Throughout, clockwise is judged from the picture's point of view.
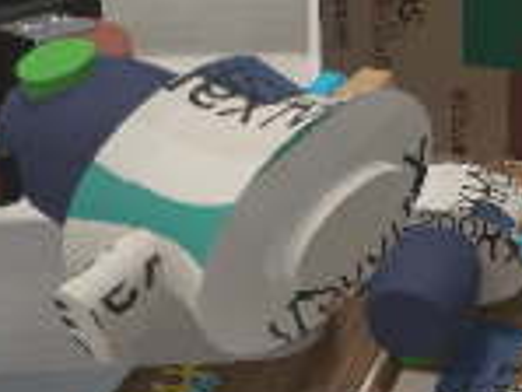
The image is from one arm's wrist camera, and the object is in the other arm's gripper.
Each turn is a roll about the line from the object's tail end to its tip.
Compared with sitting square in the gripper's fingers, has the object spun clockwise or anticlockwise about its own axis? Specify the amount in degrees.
Anticlockwise, 17°
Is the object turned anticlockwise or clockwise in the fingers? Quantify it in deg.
Anticlockwise, 17°
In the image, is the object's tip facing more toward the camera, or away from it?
Toward
